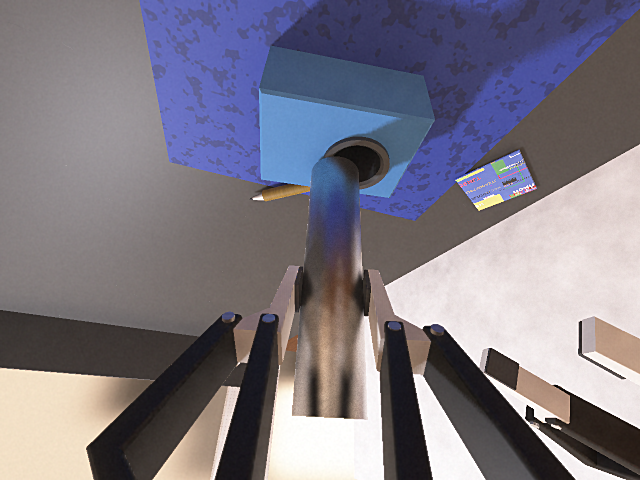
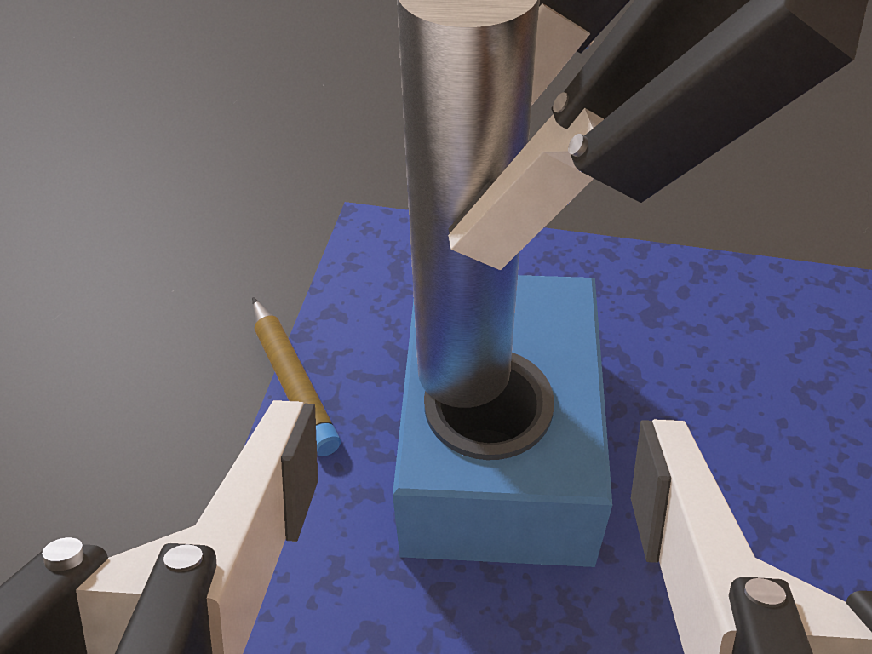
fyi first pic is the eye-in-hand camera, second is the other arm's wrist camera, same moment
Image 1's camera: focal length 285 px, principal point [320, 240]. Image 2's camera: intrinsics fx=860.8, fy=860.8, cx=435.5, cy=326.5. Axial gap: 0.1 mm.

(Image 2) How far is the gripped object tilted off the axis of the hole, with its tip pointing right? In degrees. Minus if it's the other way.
0

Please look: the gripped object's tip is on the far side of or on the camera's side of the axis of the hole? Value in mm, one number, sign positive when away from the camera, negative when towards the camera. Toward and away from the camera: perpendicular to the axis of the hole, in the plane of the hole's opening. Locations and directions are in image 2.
11.7

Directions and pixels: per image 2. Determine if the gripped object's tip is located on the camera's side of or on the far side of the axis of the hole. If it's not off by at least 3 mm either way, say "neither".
Far side

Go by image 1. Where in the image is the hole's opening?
[355, 167]

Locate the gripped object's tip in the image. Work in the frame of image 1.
[335, 174]

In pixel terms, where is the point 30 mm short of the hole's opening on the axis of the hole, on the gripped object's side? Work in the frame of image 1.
[356, 204]

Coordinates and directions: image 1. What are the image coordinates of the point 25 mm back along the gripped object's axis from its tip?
[334, 204]

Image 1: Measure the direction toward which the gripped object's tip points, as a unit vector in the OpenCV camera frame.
[0.04, -0.85, 0.52]

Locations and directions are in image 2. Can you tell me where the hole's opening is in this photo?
[488, 398]

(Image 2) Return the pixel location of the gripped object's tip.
[463, 369]

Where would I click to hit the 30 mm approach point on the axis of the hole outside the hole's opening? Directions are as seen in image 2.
[491, 341]

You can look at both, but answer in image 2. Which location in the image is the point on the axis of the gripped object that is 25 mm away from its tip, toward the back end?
[464, 321]

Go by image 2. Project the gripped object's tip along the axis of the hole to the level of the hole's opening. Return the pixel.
[463, 369]

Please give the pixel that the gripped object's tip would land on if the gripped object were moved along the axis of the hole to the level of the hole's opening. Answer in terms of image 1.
[335, 174]
